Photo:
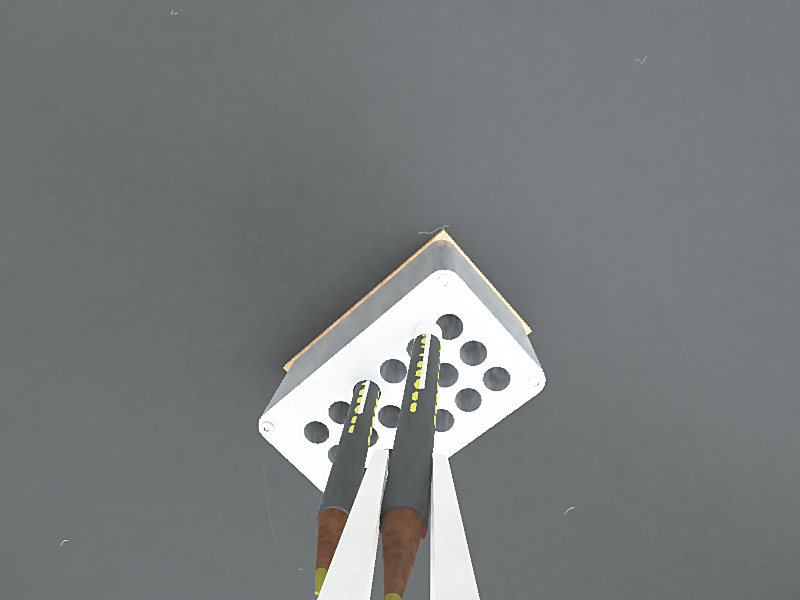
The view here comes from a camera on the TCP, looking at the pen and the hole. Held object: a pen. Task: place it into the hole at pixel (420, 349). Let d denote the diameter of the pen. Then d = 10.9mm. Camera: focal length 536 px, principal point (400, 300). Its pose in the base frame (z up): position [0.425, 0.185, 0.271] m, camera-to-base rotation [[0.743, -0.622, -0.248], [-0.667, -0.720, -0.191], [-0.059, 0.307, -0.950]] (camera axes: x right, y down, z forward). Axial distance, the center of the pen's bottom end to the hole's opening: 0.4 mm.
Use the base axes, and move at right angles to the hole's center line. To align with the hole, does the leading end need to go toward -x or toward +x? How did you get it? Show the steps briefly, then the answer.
Move to the right ≈ -3.1 mm, along [0.73, -0.69, 0.00]
Move away from the viewer ≈ 7.9 mm, along [-0.69, -0.73, 0.00]
x: -3.1 × 0.73 + 7.9 × -0.69 = -7.7 mm
=> -x

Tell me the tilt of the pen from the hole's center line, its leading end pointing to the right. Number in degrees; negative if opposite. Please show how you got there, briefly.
Leading end at (428, 332)
50 mm back along its center line: (420, 391)
If it were straight, that would be at (427, 389)
The difference has a component of 6.5 px to the left
At about 3.08 px/mm, that's 6.5 / 3.08 = 2.1 mm
Its back end leans asin(2.1 / 50) = 2° that way, so its leading end points to the right
=> 2

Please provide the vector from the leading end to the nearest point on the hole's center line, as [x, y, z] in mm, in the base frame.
[-7.6, -3.7, 0.0]

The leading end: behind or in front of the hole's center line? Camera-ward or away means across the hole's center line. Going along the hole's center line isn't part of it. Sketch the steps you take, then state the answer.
Leading end at (428, 332), hole at (420, 349)
Gap along the axis ≈ 0.4 mm
Pushed straight in, it lands at (428, 332)
Its miss has a component of 17.6 px toward the viewer
Scale that way ≈ 2.23 px/mm
Offset = 17.6 / 2.23 = 7.9 mm
=> In front

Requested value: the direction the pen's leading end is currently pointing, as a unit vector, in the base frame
[0.04, -0.02, -1.00]

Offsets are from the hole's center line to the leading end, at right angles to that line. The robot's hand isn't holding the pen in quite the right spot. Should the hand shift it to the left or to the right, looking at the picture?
It should shift it to the left.

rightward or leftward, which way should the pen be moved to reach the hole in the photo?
leftward

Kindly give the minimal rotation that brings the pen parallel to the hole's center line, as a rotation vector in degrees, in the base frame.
[1, 2, 0]

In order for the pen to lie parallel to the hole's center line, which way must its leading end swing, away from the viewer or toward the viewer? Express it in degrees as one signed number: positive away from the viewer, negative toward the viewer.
1

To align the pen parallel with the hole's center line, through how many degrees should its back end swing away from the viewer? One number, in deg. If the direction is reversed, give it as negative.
-1

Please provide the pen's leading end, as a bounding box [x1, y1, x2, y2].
[418, 322, 439, 342]

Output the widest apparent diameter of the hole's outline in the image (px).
28 px

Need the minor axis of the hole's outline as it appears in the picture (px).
25 px

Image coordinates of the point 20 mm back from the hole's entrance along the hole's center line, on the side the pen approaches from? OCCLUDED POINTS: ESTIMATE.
(419, 370)

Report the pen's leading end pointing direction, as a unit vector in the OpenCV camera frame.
[0.10, -0.32, 0.94]
